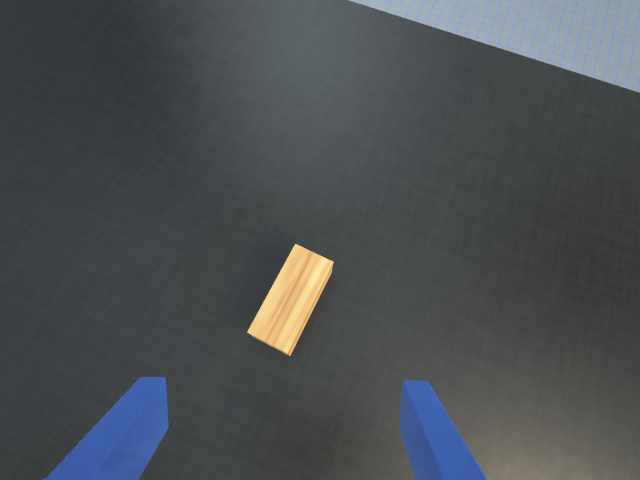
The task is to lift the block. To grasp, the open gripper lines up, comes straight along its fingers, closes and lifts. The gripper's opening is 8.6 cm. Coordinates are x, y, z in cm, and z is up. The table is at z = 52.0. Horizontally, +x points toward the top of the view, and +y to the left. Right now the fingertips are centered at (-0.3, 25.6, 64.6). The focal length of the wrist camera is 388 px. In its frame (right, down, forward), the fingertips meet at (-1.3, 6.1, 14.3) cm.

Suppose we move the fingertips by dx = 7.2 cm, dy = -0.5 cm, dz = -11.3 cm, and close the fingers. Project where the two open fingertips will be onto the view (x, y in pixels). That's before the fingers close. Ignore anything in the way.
(244, 282) and (366, 284)

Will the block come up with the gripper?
Yes

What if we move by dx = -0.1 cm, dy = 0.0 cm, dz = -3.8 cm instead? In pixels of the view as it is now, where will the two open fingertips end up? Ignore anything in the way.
(196, 400) and (383, 403)

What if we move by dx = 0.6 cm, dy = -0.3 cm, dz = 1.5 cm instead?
(162, 385) and (416, 388)

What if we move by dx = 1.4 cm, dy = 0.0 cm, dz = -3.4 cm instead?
(197, 366) and (383, 369)

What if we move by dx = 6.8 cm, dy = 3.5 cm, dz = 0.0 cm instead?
(105, 230) and (307, 234)

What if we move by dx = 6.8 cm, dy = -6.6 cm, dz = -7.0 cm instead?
(334, 273) and (477, 276)
